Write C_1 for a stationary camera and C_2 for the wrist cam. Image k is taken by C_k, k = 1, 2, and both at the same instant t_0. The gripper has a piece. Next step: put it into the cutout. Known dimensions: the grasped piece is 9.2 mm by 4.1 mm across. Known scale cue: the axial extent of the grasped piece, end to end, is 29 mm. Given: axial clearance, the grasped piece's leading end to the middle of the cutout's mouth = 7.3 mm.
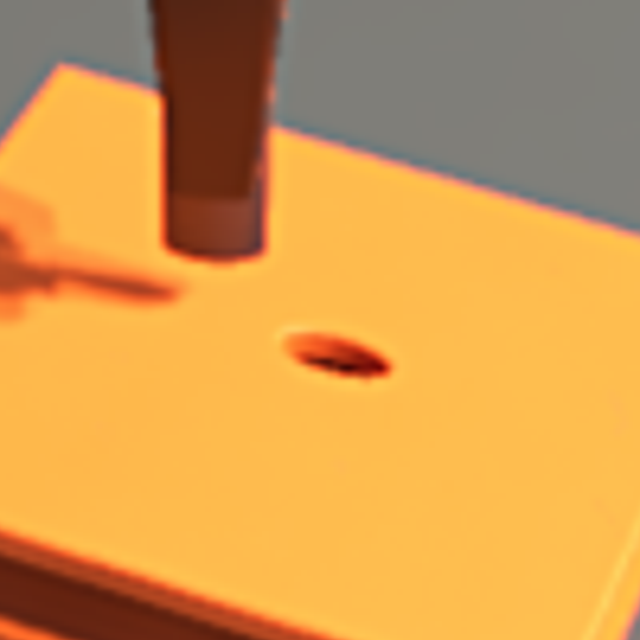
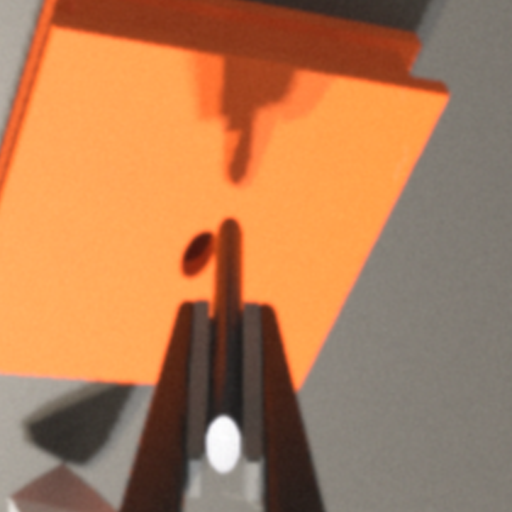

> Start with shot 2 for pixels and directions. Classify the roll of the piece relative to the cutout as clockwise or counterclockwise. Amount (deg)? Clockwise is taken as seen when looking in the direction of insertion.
counterclockwise, 18 deg
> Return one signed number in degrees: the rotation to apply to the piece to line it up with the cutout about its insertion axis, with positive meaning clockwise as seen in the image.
18
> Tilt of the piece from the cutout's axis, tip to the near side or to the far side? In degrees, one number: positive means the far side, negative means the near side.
5
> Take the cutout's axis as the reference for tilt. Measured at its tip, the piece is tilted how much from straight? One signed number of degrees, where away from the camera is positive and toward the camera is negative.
+5°
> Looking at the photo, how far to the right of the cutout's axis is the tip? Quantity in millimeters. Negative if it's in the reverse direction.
4.9
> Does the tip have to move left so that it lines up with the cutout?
yes
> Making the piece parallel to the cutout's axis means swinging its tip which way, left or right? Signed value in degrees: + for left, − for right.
10
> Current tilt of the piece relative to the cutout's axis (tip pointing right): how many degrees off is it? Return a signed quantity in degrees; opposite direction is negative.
10
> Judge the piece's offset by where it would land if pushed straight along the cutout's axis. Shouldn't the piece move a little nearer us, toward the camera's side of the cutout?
No
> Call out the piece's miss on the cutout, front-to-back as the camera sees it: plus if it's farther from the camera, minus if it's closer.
-10.4 mm
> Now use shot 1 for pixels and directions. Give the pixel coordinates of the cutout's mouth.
[334, 353]
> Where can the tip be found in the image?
[215, 248]
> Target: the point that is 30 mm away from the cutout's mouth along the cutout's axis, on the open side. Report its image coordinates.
[372, 66]
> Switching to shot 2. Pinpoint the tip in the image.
[229, 240]
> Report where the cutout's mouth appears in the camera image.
[198, 254]
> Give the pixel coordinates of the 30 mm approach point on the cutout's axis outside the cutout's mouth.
[230, 460]
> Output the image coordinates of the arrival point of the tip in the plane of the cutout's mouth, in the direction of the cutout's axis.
[221, 199]
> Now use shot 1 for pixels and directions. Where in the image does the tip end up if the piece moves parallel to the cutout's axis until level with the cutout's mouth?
[208, 314]
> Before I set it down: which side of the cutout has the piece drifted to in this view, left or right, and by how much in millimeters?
Left, 11.1 millimeters
